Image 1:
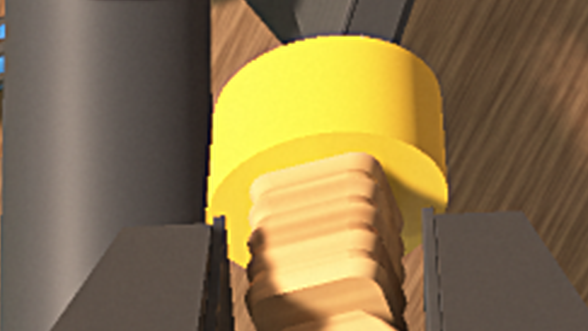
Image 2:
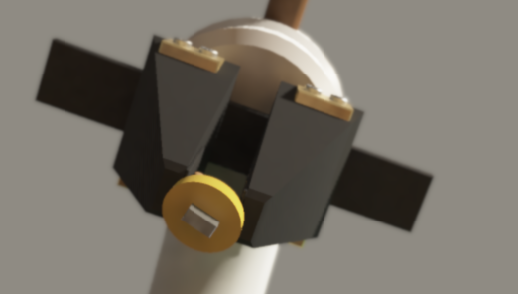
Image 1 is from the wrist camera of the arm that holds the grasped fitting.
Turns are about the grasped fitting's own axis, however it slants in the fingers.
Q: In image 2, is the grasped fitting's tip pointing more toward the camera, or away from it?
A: toward
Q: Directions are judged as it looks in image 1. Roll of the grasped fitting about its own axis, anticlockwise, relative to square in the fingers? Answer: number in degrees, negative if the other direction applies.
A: +15
